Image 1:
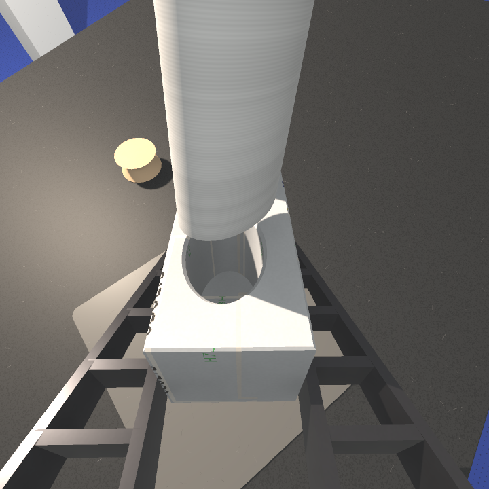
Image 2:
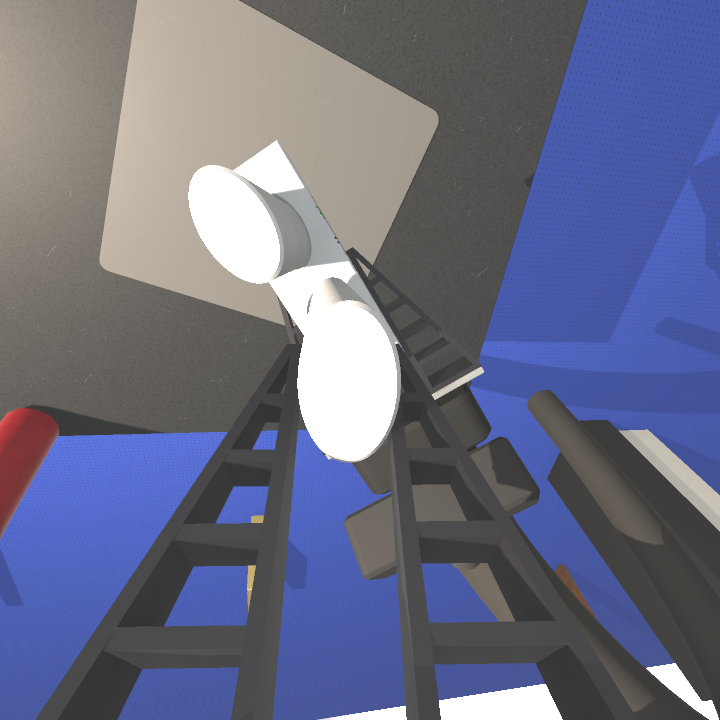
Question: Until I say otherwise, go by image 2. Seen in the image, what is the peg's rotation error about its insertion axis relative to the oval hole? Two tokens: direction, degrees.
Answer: clockwise 31

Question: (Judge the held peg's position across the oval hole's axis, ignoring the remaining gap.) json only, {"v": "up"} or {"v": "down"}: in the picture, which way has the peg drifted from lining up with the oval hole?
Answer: {"v": "up"}

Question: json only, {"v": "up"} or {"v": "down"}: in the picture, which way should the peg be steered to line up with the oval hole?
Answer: {"v": "down"}

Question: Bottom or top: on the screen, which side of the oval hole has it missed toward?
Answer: top

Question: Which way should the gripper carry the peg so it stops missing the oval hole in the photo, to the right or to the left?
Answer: It should carry it to the right.

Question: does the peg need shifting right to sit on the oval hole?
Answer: yes

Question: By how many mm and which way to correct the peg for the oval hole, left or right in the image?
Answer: 1 mm right

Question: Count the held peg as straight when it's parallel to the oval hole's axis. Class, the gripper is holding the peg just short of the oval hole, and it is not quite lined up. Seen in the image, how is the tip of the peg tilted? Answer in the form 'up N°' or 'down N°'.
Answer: down 2°

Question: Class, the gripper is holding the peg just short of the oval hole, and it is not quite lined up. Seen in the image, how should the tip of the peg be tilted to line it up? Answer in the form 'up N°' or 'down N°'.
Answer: up 2°

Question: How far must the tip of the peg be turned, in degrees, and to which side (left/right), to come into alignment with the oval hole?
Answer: 4 degrees, right
